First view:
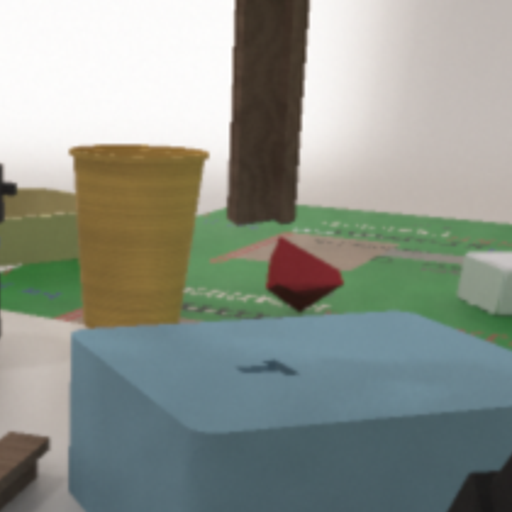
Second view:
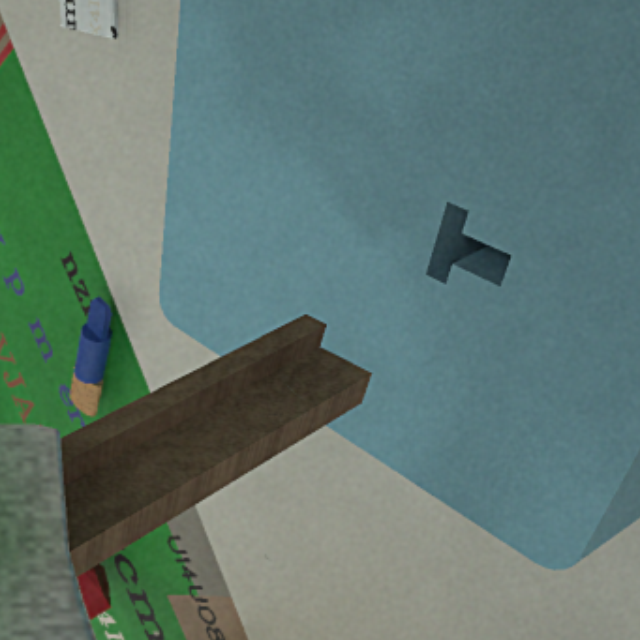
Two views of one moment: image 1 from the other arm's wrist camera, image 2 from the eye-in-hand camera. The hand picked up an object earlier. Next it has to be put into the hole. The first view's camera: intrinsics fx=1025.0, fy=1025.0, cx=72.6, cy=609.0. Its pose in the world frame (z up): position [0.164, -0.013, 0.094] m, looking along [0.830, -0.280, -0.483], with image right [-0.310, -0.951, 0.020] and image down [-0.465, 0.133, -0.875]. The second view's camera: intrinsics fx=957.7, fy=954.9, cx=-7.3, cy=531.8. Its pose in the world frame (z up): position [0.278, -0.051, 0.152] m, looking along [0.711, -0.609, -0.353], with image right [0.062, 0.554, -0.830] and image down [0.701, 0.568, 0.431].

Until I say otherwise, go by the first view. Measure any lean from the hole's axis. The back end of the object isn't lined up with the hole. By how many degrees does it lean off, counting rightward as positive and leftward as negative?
-3°
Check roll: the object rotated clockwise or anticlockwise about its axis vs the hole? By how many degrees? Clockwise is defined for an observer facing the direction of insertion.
1 deg clockwise
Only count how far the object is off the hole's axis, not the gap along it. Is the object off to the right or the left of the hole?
It's off to the left.
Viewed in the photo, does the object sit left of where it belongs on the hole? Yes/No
Yes
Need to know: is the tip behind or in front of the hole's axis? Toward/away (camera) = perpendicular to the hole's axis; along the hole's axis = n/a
Behind
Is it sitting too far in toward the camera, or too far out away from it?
Too far out away from it
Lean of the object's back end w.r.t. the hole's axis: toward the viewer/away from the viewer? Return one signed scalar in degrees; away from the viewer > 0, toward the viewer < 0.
-8
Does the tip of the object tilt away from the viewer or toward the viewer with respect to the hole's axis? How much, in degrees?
8 deg away
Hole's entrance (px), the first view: (264, 368)
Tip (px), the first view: (256, 220)
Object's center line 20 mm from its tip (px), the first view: (262, 107)
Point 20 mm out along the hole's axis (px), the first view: (275, 266)
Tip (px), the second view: (333, 367)
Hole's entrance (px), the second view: (470, 254)
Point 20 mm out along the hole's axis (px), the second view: (367, 306)
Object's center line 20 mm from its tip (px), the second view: (230, 425)
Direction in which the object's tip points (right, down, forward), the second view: [0.77, -0.42, 0.49]
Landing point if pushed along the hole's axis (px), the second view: (477, 291)
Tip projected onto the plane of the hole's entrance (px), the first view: (242, 363)
